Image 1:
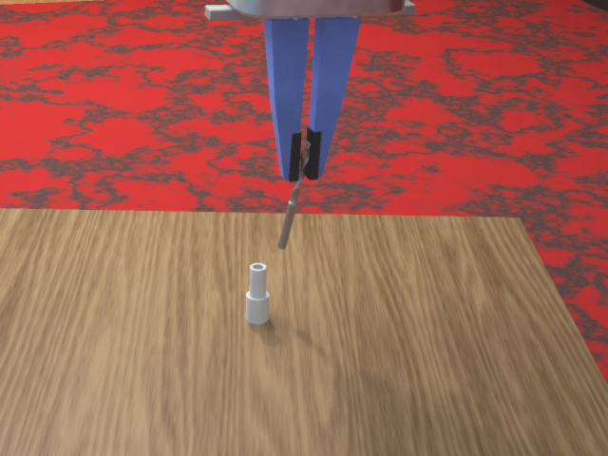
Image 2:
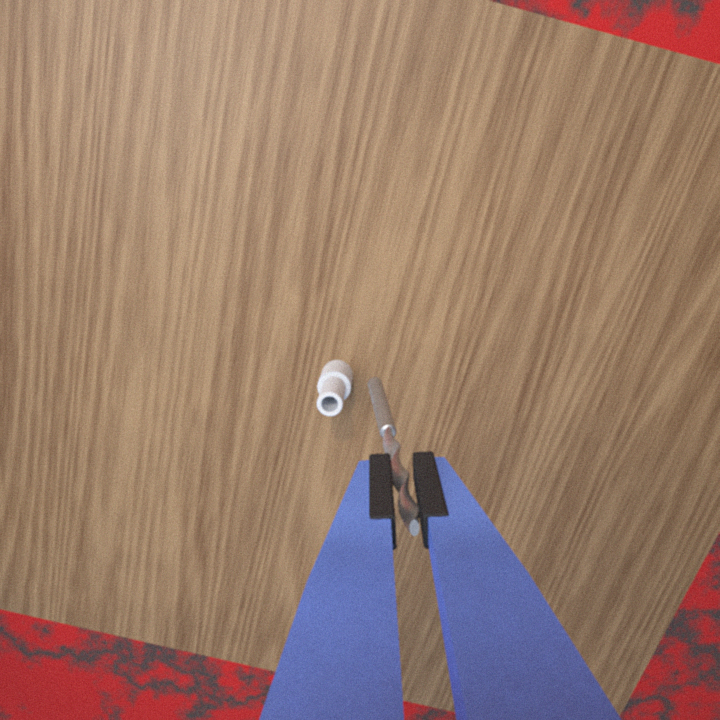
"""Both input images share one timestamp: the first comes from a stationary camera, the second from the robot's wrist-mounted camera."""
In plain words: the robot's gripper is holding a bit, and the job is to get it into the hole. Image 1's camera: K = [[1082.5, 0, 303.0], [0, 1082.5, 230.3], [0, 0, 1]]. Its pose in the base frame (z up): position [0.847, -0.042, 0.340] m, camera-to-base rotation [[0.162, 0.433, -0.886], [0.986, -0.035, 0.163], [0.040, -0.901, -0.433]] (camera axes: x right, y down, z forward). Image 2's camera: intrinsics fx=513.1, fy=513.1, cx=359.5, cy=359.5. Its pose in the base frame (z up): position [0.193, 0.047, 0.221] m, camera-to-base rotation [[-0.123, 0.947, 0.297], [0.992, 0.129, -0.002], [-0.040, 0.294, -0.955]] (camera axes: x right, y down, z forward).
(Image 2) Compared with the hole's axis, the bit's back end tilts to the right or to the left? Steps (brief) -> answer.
Leading end at (374, 382)
50 mm back along its center line: (397, 466)
If it were straight, that would be at (372, 442)
The difference has a component of 29.3 px to the right
At about 3.54 px/mm, that's 29.3 / 3.54 = 8.3 mm
Its back end leans asin(8.3 / 50) = 10° that way, so its leading end points to the left
Final answer: right

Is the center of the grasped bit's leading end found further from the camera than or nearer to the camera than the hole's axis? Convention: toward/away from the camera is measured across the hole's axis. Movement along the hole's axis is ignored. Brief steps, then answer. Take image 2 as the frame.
Image 2: leading end at (374, 382), hole at (329, 404)
Image 1: leading end at (281, 247), hole at (258, 266)
Let g be the gap along the axis, d the offset away from image 2's camera, and s the offset to the right in image 2
s ≈ 15.7 mm
In image 2 it looks -11.9 mm out along the axis: 0.39 g + 0.92 d - 0.09 s = -11.9
In image 1 it looks 12.2 mm out along the axis: 0.89 g - 0.46 d + 0.05 s = 12.2
Solving: g = 5.7 mm, d = -13.8 mm
Final answer: nearer

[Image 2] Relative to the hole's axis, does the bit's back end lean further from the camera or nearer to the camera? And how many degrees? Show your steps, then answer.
Leading end at (374, 382)
50 mm back along its center line: (397, 466)
If it were straight, that would be at (372, 442)
The difference has a component of 21.2 px further from the camera
At about 3.2 px/mm, that's 21.2 / 3.2 = 6.6 mm
Its back end leans asin(6.6 / 50) = 8° that way, so its leading end points nearer to the camera
Final answer: 8 deg further

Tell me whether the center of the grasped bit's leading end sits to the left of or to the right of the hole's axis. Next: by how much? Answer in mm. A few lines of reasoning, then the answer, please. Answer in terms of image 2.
Leading end at (374, 382), hole at (329, 404)
Gap along the axis ≈ 5.7 mm
Pushed straight in, it lands at (374, 377)
Its miss has a component of 40.6 px to the right
Scale that way ≈ 2.58 px/mm
Offset = 40.6 / 2.58 = 15.7 mm
Final answer: 15.7 mm right
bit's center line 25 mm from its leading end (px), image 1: (290, 213)
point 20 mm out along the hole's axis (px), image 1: (259, 237)
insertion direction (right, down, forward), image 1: [-0.04, 0.90, 0.43]
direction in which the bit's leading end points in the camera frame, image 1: [-0.22, 0.83, 0.52]
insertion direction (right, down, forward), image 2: [0.04, -0.29, 0.95]
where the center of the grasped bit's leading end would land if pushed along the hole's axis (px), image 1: (281, 255)

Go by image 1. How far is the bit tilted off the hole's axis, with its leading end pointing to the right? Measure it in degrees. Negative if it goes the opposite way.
-10

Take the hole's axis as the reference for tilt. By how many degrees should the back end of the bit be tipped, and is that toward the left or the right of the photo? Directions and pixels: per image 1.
10°, toward the left.
